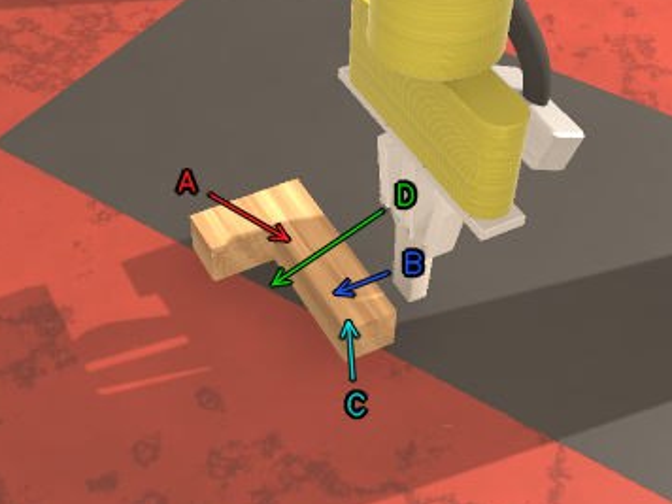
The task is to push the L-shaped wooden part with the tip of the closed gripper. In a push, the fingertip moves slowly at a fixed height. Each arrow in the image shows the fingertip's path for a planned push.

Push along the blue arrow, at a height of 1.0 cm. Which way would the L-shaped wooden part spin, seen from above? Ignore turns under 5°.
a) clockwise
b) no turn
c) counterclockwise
a

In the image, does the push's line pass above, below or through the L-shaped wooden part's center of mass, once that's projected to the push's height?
Below it

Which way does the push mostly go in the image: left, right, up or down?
left

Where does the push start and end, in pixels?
From [388, 273] to [336, 293]
